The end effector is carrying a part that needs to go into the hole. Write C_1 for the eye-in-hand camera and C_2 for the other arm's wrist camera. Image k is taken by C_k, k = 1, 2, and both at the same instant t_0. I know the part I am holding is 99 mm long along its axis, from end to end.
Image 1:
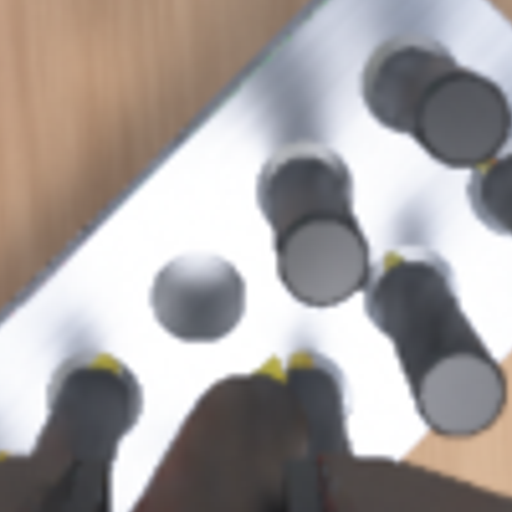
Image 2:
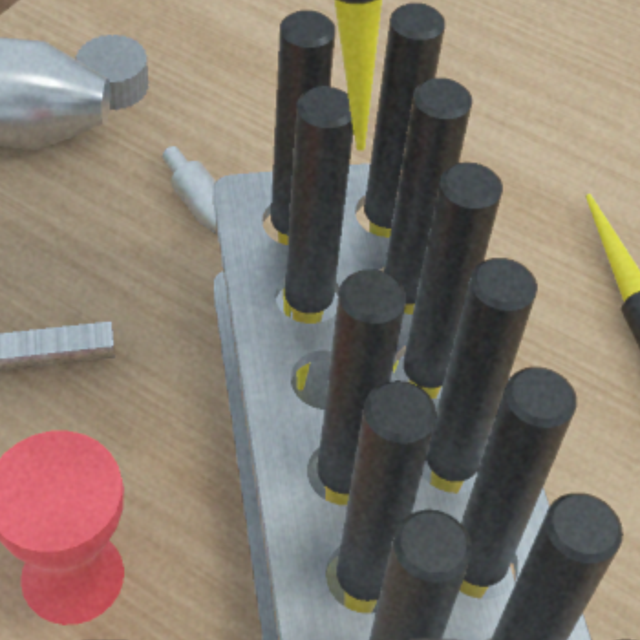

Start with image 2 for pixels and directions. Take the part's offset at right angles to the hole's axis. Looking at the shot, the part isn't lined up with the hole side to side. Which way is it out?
Right
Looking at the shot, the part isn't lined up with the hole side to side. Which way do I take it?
Left
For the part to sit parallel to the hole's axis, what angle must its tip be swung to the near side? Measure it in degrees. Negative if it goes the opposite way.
2
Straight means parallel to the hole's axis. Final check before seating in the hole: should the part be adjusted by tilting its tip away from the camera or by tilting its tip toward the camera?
It should be adjusted by tilting its tip 2° toward the camera.
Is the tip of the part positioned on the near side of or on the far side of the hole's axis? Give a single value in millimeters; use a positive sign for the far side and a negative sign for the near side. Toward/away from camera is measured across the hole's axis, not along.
11
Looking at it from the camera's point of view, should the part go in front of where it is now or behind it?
front
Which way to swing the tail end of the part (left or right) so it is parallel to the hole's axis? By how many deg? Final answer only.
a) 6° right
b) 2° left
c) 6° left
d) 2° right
a
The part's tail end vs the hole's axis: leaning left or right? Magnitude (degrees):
Left, 6°
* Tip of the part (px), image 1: [273, 361]
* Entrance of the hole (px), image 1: [198, 297]
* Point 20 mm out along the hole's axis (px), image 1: [194, 325]
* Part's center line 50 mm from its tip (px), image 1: [238, 455]
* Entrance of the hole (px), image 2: [325, 379]
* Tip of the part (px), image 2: [360, 147]
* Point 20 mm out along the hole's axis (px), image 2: [332, 325]
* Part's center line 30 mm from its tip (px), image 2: [358, 24]
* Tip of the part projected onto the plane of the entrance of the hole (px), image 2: [336, 338]
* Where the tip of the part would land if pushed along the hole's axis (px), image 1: [267, 268]
